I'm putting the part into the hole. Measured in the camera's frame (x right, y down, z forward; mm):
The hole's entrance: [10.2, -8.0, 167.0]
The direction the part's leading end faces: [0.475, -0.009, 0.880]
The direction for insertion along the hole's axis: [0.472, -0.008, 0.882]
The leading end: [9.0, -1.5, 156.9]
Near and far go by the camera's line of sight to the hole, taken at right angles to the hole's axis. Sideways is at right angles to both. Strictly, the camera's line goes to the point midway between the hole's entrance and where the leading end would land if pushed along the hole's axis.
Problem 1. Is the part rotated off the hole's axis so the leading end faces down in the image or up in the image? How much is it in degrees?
0.1 degrees up

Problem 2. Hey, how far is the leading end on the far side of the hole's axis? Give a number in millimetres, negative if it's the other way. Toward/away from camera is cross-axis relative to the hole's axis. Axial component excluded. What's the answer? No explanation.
-4.1

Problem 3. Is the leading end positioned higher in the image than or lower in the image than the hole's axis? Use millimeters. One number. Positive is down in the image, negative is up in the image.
6.2
